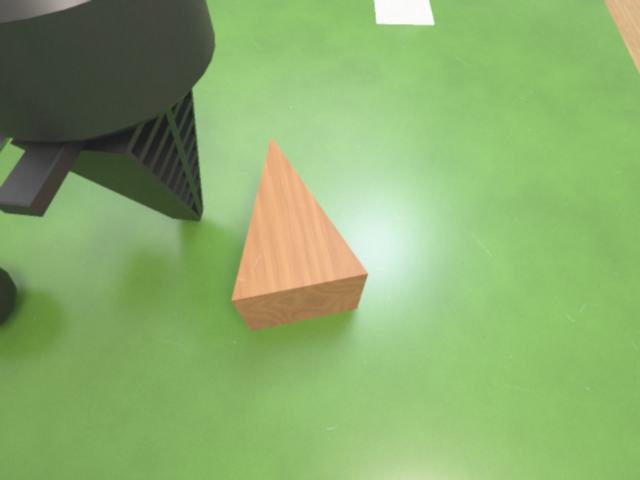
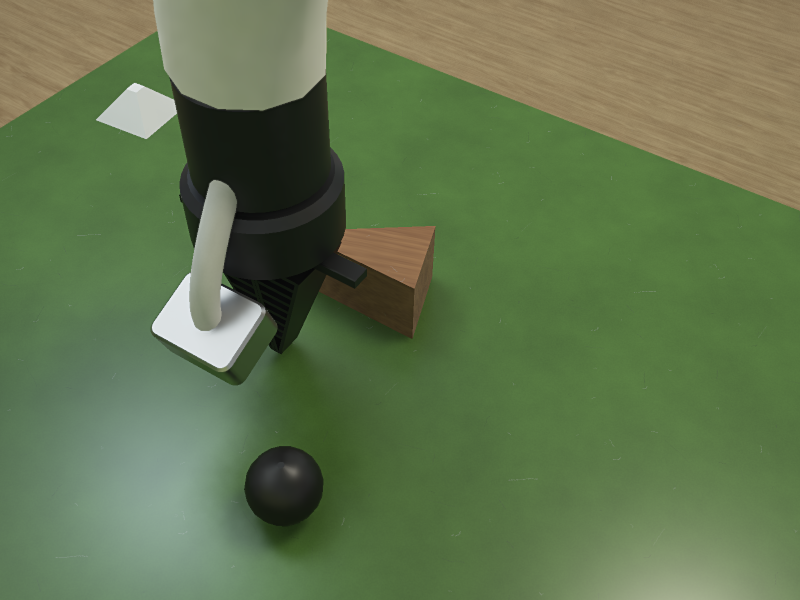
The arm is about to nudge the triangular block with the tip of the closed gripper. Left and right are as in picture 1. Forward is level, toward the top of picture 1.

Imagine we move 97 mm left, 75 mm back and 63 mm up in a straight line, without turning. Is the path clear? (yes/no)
yes
